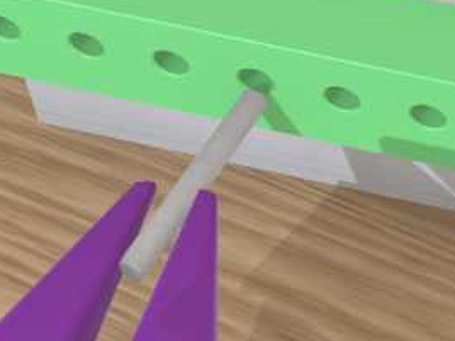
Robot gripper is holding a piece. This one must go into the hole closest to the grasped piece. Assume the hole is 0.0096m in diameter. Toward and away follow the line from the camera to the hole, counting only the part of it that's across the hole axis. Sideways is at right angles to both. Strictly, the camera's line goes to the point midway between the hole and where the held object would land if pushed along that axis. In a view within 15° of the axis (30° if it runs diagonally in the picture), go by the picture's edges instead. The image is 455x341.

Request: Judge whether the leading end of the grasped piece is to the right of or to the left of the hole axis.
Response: Right

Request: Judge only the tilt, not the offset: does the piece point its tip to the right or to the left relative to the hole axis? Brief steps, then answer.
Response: Tip at (255, 99)
50 mm back along its center line: (149, 245)
If it were straight, that would be at (177, 253)
The difference has a component of 29.0 px to the left
At about 4.15 px/mm, that's 29.0 / 4.15 = 7.0 mm
Its rear end leans asin(7.0 / 50) = 8° that way, so its tip points to the right
So: Right

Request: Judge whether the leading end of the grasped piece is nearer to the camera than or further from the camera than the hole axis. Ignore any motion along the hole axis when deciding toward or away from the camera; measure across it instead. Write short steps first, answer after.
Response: Tip at (255, 99), hole at (255, 81)
Gap along the axis ≈ 1.7 mm
Pushed straight in, it lands at (257, 94)
Its miss has a component of 10.3 px further from the camera
Scale that way ≈ 2.13 px/mm
Offset = 10.3 / 2.13 = 4.8 mm
So: Further
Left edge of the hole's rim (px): (238, 74)
